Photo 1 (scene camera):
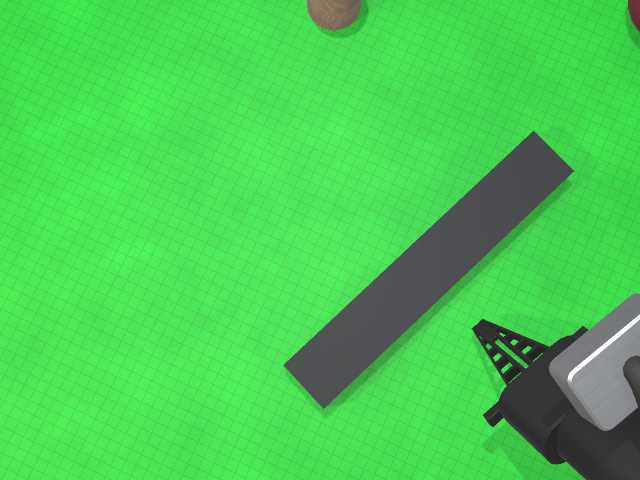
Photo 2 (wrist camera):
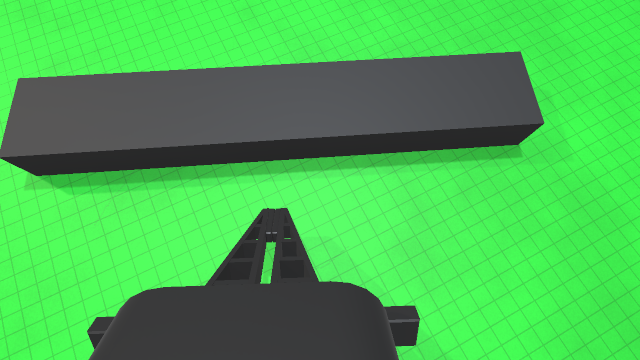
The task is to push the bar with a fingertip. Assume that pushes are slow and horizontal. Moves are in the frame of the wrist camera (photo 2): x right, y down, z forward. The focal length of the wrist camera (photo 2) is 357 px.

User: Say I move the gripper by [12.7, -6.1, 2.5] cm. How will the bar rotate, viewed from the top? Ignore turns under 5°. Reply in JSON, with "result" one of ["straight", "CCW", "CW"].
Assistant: {"result": "CCW"}
